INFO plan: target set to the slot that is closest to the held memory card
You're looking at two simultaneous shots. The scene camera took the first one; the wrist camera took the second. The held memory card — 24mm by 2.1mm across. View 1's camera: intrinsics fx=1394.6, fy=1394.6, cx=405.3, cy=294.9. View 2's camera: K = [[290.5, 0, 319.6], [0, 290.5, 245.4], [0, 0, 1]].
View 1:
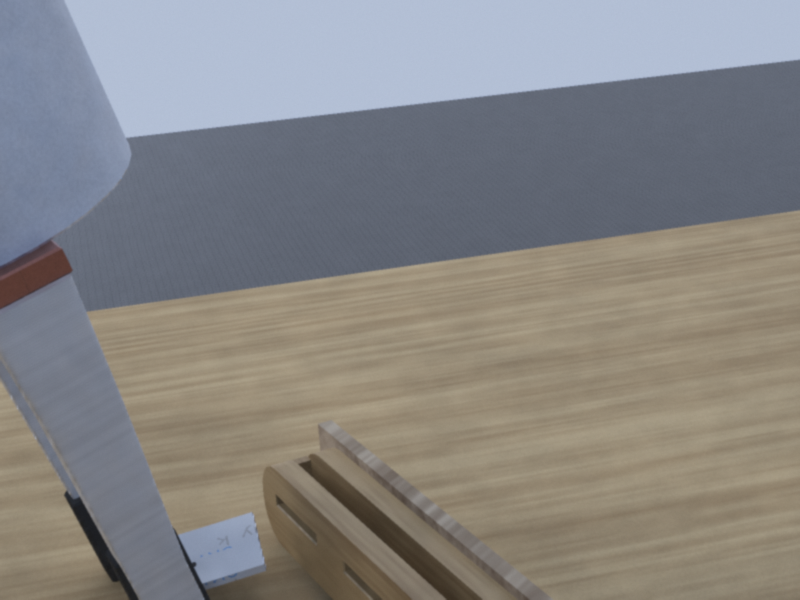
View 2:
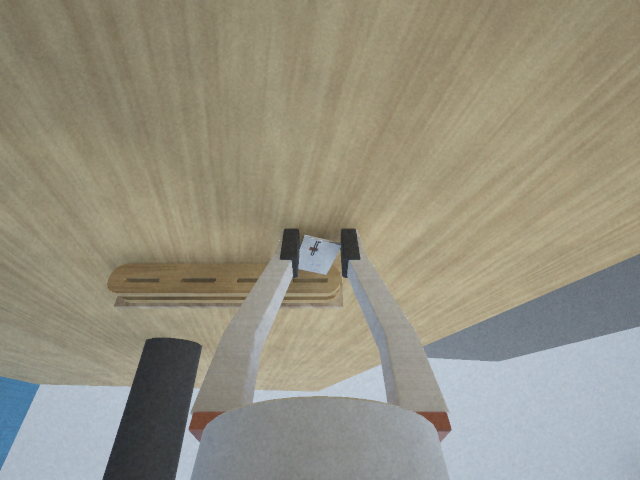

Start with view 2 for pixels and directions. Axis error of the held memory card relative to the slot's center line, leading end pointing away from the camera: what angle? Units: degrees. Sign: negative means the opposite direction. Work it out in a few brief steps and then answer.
Leading end at (309, 270)
30 mm back along its center line: (322, 242)
If it were straight, that would be at (308, 247)
The difference has a component of 6.0 px farther from the camera
At about 1.39 px/mm, that's 6.0 / 1.39 = 4.3 mm
Its tail end leans asin(4.3 / 30) = 8° that way, so its leading end points closer to the camera
So: -8
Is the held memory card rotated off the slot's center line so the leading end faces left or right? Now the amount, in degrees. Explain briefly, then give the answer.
Leading end at (309, 270)
30 mm back along its center line: (322, 242)
If it were straight, that would be at (308, 247)
The difference has a component of 14.7 px right
At about 1.64 px/mm, that's 14.7 / 1.64 = 9.0 mm
Its tail end leans asin(9.0 / 30) = 17° that way, so its leading end points left
So: left, 17 deg
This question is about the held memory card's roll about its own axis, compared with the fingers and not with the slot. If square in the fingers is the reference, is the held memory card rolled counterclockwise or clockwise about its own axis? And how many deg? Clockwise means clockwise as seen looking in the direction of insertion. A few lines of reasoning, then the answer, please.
Across its leading end, its midline runs from (292, 266) to (326, 273)
Square in the fingers, that would run from (292, 267) to (326, 273)
So it's rolled about 2° clockwise
So: clockwise, 2 deg
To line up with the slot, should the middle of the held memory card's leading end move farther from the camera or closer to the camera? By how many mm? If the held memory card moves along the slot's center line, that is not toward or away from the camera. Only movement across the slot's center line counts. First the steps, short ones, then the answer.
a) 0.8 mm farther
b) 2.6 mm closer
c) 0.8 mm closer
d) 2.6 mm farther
View 2: leading end at (309, 270), slot at (310, 280)
View 1: leading end at (259, 540), slot at (295, 519)
Let g be the gap along the axis, d the offset away from view 2's camera, and s the offset to the right in view 2
s ≈ 0.0 mm
In view 2 it looks 6.9 mm out along the axis: 0.43 g + 0.9 d = 6.9
In view 1 it looks 10.4 mm out along the axis: 0.95 g + 0.14 d + 0.29 s = 10.4
Solving: g = 10.6 mm, d = 2.6 mm
So: b
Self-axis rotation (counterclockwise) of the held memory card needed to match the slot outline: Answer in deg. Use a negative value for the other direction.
3
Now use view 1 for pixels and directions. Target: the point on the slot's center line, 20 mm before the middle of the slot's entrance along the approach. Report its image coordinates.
(223, 542)
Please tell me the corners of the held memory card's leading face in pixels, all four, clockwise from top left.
(252, 511), (254, 518), (266, 570), (264, 563)
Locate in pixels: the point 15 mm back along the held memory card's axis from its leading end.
(202, 558)
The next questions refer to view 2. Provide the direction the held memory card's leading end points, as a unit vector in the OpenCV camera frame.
[-0.29, 0.64, 0.71]
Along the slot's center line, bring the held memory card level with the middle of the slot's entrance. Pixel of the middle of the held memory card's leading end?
(310, 277)
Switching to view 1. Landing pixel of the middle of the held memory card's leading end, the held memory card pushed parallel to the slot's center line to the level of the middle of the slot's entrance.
(296, 528)
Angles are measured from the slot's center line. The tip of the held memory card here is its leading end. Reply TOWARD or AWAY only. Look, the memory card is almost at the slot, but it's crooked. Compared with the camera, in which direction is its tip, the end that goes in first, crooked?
TOWARD
